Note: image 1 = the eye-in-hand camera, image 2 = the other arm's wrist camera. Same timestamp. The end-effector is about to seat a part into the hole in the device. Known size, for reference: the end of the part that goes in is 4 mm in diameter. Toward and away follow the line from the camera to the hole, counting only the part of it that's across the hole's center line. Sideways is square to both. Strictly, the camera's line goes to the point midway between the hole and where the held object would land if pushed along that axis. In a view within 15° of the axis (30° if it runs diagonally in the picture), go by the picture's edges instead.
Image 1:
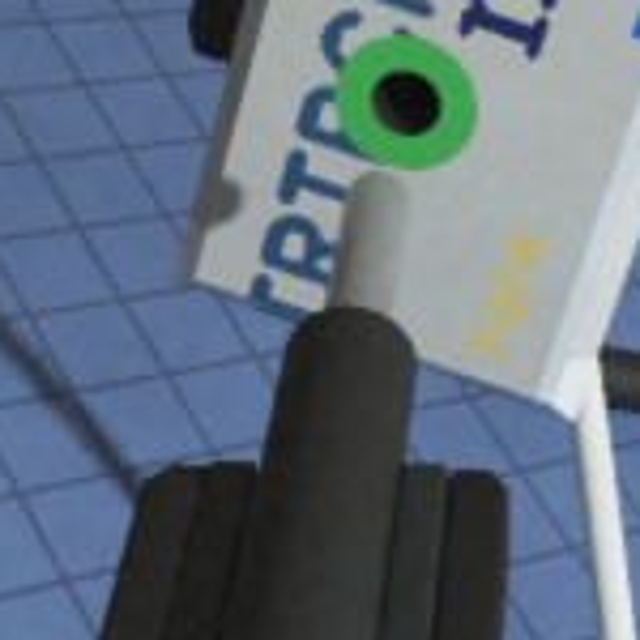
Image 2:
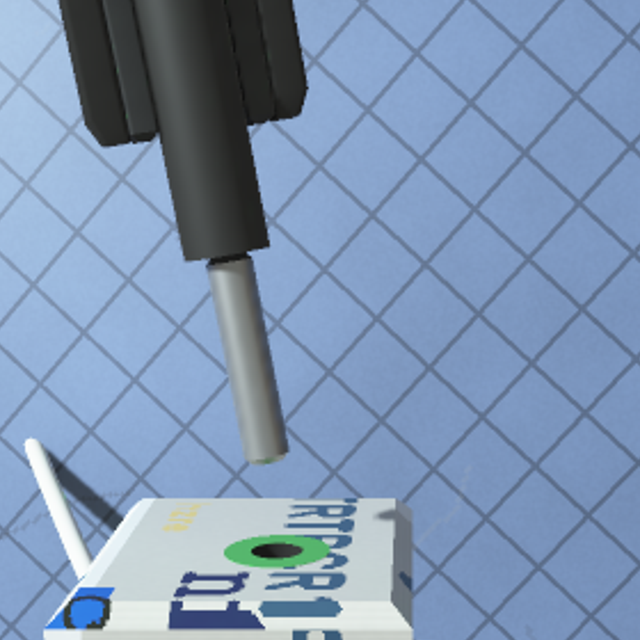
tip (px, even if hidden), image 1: (379, 194)
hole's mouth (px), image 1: (406, 103)
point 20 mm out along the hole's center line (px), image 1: (324, 241)
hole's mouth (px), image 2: (277, 551)
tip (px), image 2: (268, 461)
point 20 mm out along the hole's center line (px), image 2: (270, 320)
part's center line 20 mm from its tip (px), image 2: (223, 230)
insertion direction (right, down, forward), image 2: [0.00, 0.96, 0.27]
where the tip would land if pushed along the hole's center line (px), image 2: (270, 541)
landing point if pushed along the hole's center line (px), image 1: (407, 146)
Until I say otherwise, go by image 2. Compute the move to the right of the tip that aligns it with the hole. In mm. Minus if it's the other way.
0.5
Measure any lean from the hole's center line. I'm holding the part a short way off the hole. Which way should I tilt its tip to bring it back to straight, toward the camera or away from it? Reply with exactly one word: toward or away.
away
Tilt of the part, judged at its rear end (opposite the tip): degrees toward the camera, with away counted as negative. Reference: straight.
-3.7°
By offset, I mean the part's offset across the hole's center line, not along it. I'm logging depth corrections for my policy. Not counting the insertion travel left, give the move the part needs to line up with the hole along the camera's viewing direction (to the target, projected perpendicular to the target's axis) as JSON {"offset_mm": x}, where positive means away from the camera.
{"offset_mm": -2.9}
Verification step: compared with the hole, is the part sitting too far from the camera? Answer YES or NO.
YES
